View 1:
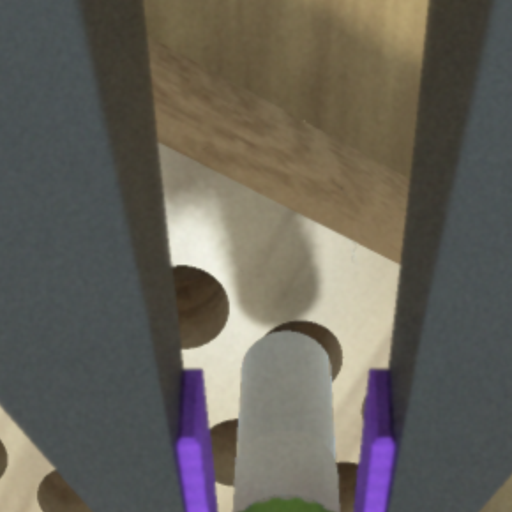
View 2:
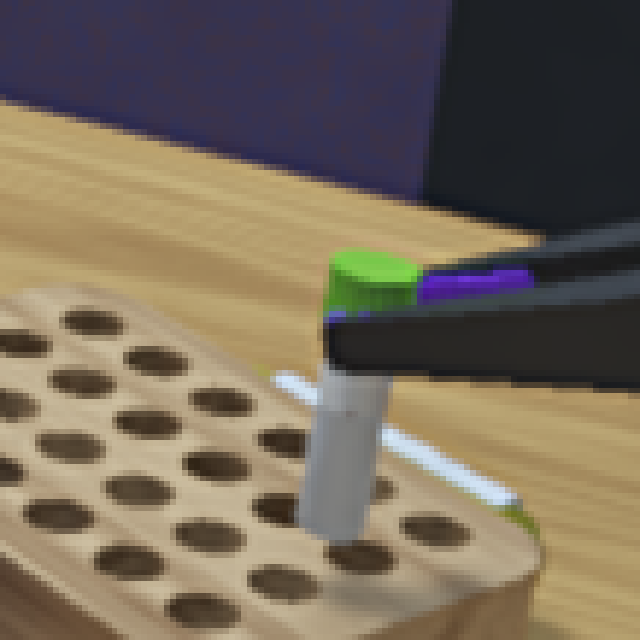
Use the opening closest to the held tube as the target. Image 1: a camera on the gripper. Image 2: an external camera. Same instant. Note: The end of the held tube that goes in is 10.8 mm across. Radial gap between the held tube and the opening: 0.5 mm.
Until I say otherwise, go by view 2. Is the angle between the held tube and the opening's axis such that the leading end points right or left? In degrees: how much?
Left, 1 degree
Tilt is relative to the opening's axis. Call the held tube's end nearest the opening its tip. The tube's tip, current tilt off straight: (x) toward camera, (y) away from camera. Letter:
x
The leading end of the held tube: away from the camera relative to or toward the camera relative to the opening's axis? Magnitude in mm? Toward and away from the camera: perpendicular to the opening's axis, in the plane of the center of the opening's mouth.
Away, 1.3 mm
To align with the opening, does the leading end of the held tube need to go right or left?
Left
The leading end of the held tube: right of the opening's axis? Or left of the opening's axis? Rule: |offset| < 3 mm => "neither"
Right
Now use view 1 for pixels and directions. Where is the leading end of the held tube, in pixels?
(286, 366)
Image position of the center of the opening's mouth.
(298, 360)
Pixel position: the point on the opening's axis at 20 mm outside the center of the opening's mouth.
(314, 449)
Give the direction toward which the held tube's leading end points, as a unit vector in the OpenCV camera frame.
[0.00, -0.66, 0.75]
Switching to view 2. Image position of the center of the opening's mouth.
(283, 583)
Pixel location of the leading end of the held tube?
(330, 528)
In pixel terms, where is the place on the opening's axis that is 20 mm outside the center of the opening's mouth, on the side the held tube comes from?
(301, 468)
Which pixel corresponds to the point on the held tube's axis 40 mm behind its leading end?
(372, 284)
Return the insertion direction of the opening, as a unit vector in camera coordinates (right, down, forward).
[-0.12, 0.89, 0.43]
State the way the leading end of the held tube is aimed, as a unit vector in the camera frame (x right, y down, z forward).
[-0.14, 0.92, 0.35]
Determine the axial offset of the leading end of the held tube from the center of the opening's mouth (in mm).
10.0 mm
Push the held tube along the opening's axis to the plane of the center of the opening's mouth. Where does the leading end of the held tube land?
(321, 585)
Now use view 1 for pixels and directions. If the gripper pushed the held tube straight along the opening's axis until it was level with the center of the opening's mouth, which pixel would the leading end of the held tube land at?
(279, 325)
